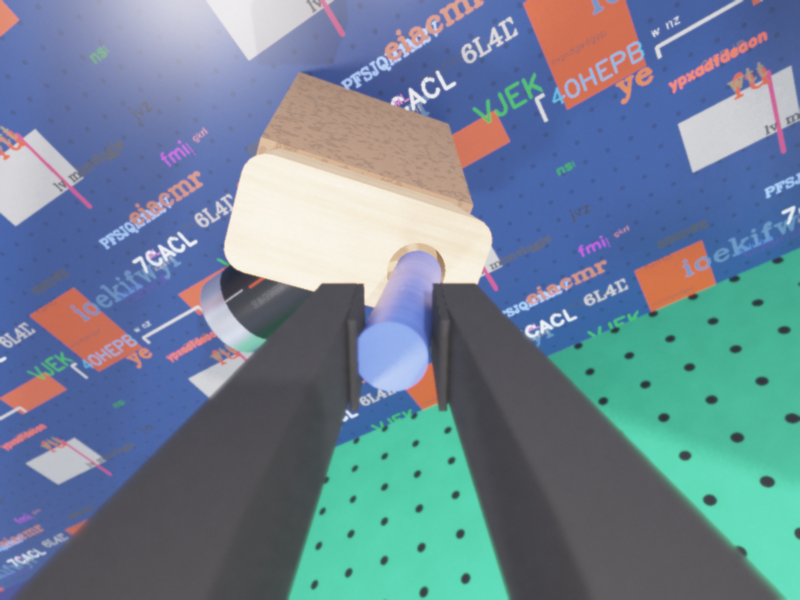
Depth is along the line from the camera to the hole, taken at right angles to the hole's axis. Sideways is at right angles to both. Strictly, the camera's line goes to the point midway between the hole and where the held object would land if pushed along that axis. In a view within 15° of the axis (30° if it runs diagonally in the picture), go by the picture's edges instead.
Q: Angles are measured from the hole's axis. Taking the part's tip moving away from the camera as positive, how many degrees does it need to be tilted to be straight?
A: -7°

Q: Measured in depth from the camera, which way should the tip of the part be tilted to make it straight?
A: Toward the camera

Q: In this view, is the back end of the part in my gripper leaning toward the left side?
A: Yes

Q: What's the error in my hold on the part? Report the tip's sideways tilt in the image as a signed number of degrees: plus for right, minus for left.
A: 11°
